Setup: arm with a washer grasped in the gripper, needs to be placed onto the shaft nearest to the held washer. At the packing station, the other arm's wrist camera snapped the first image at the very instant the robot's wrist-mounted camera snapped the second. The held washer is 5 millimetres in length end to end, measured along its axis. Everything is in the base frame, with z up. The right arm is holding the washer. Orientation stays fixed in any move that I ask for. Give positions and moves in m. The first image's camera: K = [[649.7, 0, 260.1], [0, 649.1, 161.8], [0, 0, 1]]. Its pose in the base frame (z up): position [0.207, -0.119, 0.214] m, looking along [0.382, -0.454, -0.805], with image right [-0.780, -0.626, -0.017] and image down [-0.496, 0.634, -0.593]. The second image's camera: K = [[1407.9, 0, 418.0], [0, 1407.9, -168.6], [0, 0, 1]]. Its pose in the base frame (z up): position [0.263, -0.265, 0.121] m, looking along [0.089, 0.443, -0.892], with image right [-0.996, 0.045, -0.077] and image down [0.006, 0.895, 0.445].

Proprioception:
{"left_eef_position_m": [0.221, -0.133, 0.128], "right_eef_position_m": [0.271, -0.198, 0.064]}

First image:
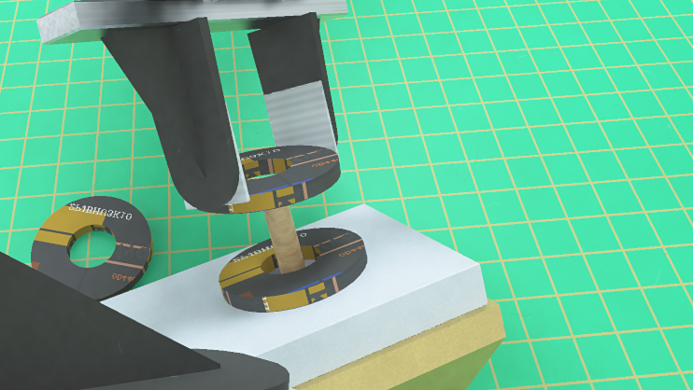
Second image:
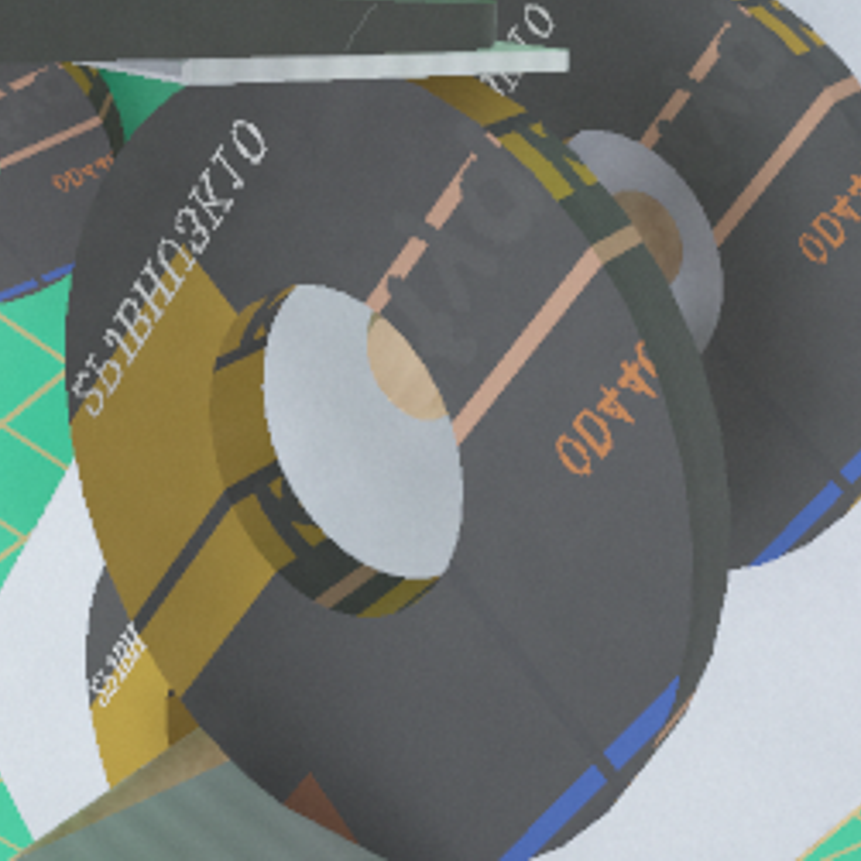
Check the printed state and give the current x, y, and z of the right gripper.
[0.271, -0.198, 0.064]
